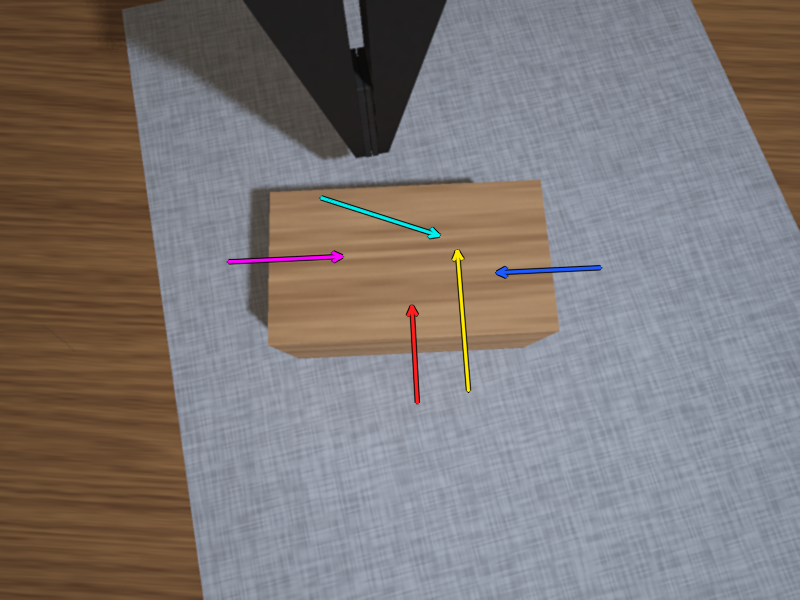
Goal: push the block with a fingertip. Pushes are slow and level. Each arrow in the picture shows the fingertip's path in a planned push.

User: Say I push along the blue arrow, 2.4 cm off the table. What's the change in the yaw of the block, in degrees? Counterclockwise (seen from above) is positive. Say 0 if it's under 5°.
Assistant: 0
